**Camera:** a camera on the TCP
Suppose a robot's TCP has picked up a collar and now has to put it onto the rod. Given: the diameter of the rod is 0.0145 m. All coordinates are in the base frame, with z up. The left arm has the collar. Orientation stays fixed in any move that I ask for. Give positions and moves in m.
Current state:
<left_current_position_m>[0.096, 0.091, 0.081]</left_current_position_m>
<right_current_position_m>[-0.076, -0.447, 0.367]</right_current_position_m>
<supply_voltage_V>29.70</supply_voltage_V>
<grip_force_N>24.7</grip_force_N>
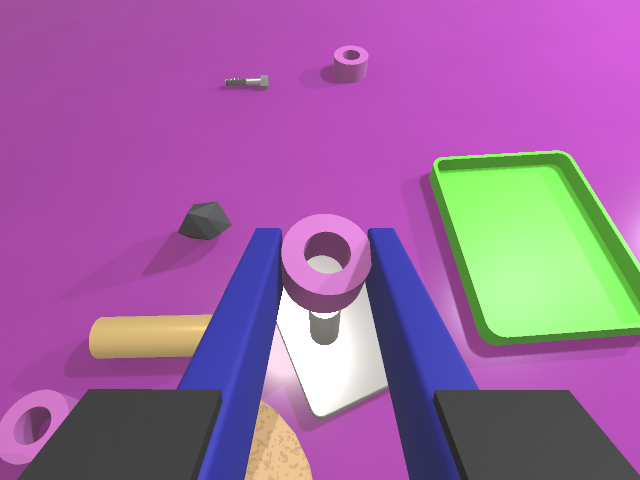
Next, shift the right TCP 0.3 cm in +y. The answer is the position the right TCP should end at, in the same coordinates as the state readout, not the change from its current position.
[-0.076, -0.444, 0.367]
